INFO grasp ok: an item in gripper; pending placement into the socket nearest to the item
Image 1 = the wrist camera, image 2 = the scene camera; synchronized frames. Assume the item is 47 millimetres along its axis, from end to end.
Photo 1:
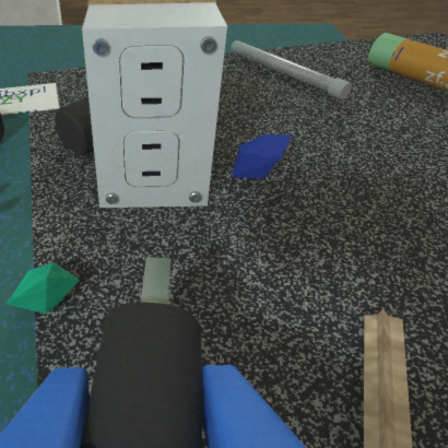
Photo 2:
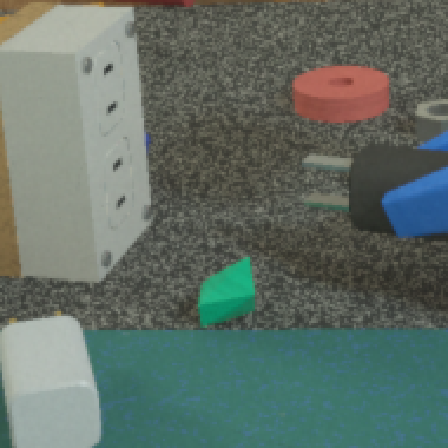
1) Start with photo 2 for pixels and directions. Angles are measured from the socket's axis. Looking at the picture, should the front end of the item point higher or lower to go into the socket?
lower

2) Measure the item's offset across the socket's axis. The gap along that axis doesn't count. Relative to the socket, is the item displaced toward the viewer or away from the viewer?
Toward the viewer

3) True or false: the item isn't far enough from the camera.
True

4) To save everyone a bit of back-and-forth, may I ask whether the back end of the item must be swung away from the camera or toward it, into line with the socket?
Away

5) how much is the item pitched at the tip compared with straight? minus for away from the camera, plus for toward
-6°

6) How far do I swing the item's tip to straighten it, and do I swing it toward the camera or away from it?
6°, toward the camera

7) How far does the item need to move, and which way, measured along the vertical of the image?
5.1 mm toward the bottom

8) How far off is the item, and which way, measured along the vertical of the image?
5.1 mm toward the top
